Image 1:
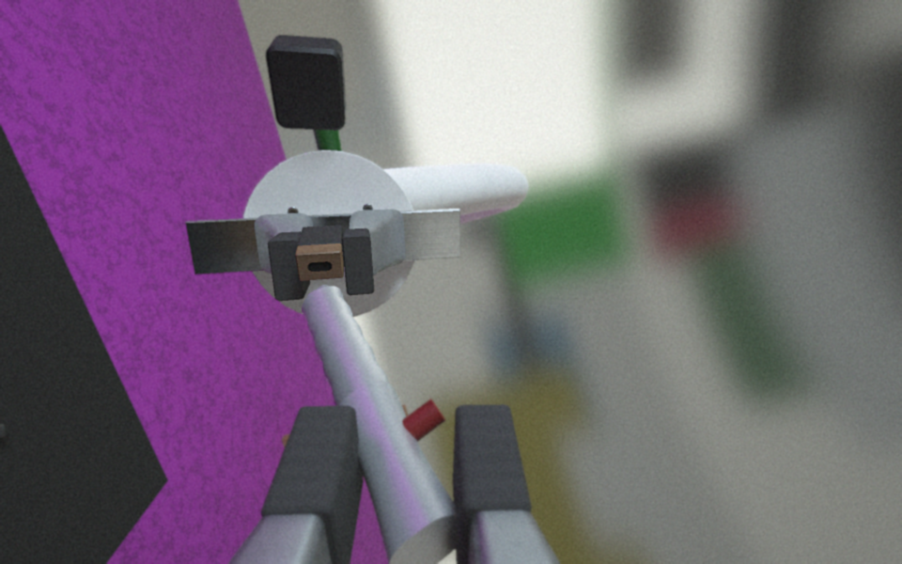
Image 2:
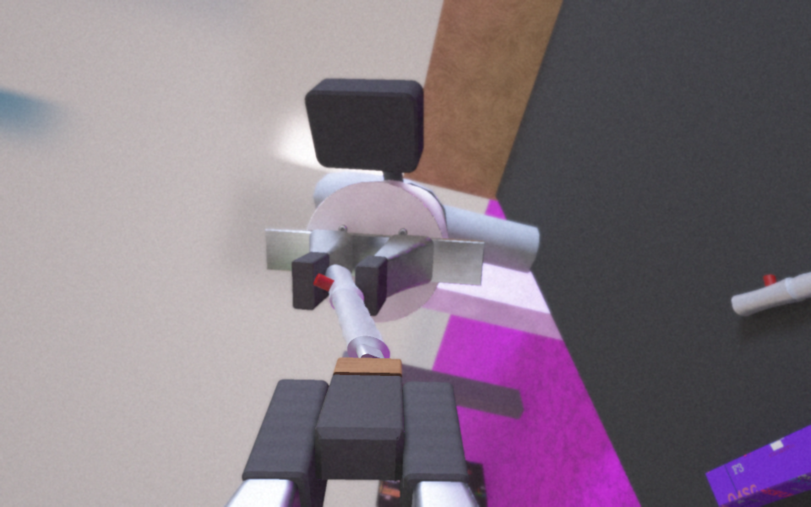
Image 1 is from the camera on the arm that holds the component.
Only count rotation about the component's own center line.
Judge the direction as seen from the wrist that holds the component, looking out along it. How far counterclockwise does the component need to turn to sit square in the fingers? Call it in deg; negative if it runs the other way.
-26
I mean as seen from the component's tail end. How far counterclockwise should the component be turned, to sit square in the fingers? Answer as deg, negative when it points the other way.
-26
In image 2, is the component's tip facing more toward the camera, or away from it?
Toward
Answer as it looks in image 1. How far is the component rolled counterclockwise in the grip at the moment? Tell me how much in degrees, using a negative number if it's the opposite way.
+26
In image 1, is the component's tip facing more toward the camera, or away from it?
Away
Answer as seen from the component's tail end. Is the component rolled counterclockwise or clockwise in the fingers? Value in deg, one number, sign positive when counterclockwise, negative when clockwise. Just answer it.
+26
